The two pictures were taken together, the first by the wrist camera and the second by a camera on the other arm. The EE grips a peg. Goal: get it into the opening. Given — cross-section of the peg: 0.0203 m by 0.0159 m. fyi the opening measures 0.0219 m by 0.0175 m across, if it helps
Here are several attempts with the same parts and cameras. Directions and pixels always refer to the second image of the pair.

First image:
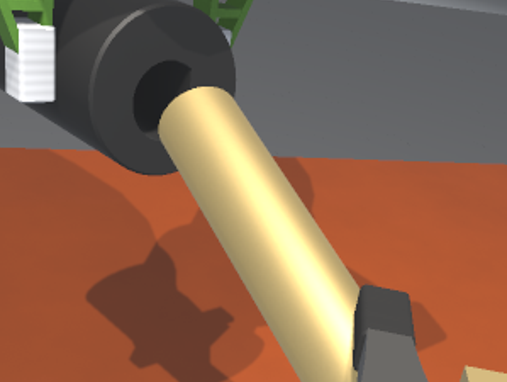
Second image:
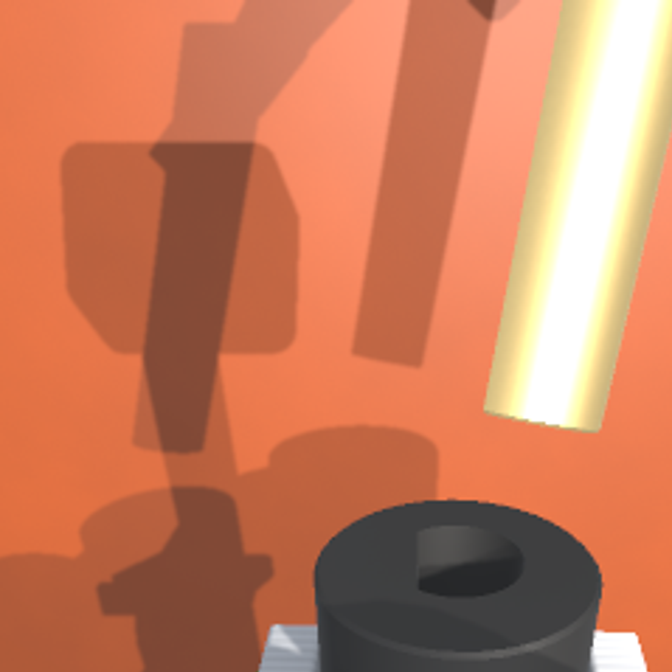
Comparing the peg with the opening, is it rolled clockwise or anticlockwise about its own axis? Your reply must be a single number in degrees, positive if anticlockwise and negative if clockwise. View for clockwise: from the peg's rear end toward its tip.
-10
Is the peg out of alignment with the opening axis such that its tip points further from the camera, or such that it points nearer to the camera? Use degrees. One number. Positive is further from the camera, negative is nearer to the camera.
-20
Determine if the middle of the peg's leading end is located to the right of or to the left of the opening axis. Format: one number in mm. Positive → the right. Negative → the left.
9.0
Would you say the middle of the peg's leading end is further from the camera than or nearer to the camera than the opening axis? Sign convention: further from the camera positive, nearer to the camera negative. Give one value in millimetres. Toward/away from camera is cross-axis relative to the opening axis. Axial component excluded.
-2.6

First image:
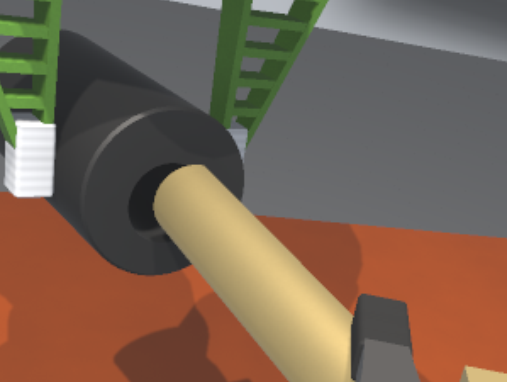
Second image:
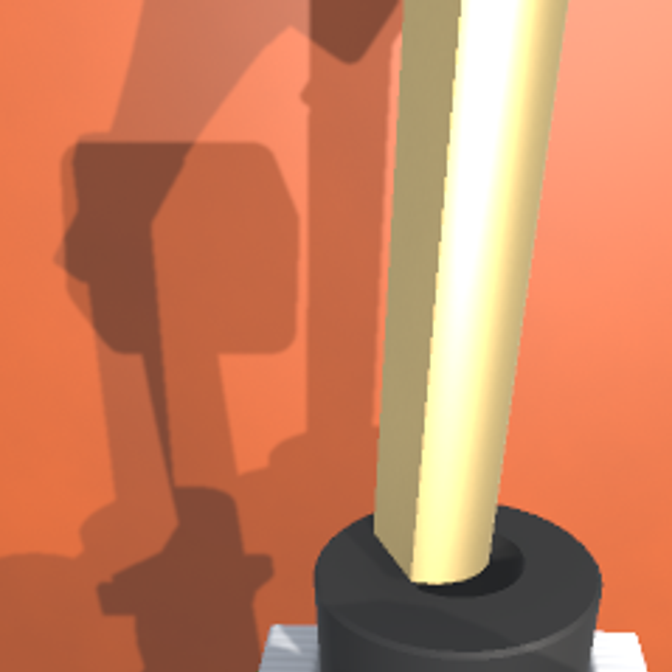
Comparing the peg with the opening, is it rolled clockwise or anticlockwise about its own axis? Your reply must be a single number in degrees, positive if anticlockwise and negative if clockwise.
23
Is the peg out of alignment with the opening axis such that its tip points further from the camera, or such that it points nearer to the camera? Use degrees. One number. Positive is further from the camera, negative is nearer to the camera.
-4
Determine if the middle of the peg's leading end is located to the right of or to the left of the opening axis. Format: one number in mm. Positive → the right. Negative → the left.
-5.2
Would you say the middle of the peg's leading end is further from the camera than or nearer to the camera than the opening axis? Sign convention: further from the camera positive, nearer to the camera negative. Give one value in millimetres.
-1.6

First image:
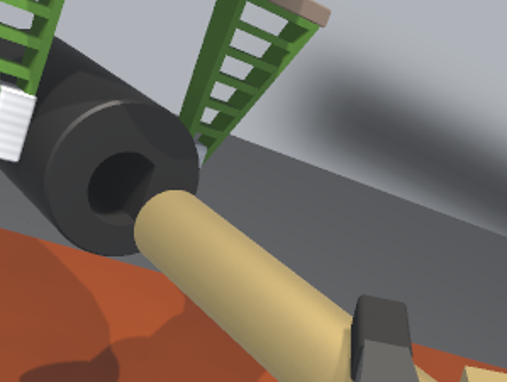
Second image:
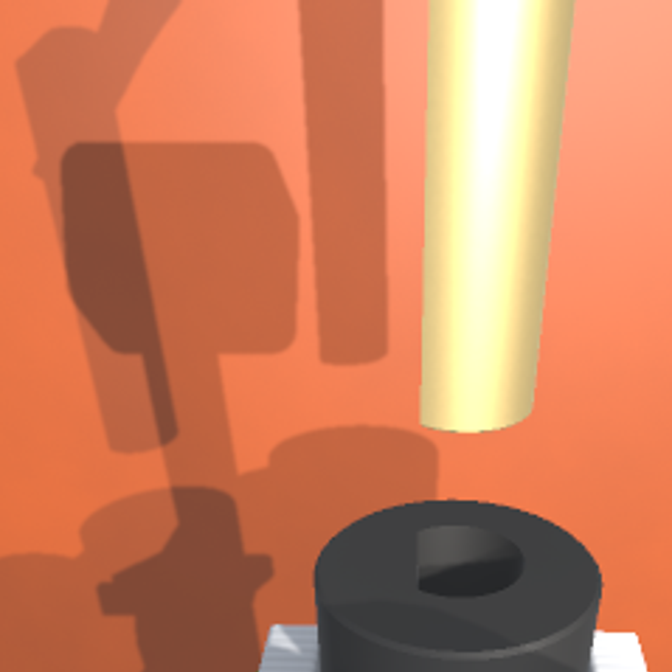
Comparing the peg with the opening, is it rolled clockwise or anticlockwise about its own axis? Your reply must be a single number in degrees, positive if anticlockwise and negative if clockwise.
0
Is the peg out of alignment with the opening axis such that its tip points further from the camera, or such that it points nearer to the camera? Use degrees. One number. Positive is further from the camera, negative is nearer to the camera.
0
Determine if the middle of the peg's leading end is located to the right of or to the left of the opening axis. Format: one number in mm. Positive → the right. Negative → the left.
-0.5
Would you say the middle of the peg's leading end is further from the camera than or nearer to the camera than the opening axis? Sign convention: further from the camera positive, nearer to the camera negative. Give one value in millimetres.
0.0
